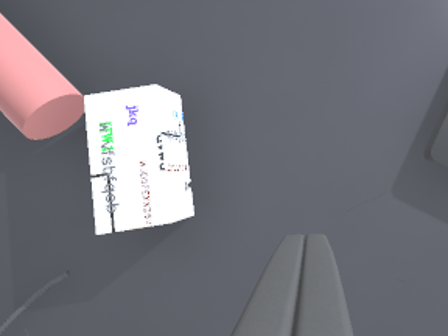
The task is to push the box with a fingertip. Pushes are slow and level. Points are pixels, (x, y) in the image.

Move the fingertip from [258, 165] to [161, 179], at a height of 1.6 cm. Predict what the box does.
It slides, and turns clockwise by about 25° (seen from above).

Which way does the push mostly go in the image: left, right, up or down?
left
